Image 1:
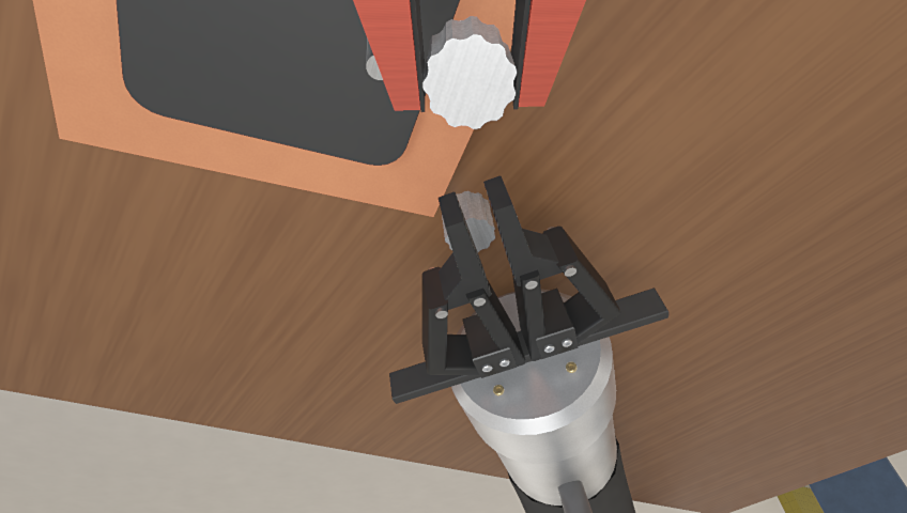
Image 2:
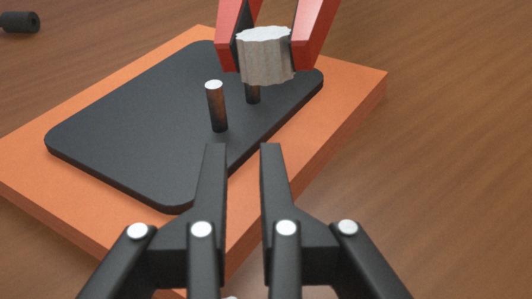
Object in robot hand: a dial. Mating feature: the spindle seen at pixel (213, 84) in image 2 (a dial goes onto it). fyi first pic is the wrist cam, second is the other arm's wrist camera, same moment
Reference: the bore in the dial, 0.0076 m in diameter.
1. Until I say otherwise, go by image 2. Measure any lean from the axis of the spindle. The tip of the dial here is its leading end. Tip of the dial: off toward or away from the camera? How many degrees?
Toward, 11°
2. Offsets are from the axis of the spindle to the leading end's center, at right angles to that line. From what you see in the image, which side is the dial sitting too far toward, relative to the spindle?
The right
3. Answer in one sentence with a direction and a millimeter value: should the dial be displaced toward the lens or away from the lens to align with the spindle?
It should be displaced 5 mm away from the lens.
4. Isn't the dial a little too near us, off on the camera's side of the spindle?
Yes
